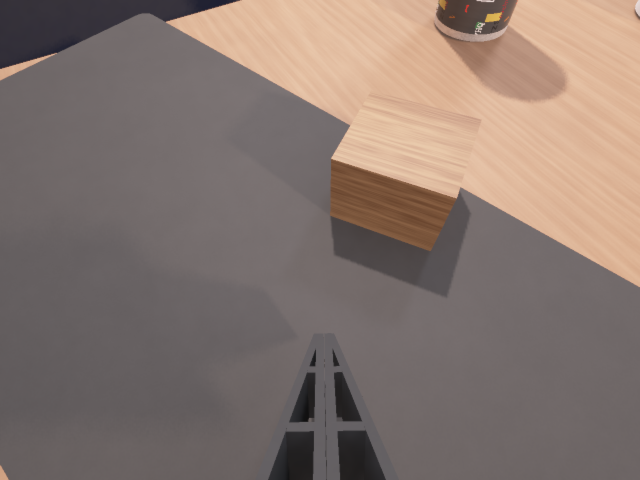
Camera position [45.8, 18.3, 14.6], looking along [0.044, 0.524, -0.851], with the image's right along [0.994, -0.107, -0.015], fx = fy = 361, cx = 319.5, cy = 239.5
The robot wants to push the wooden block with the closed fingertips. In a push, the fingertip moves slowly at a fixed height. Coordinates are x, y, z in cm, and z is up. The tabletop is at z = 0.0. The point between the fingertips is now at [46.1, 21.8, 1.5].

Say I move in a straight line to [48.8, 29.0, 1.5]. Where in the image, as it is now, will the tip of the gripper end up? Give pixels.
[364, 187]

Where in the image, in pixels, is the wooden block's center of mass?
[400, 170]

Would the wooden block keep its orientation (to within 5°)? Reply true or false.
false
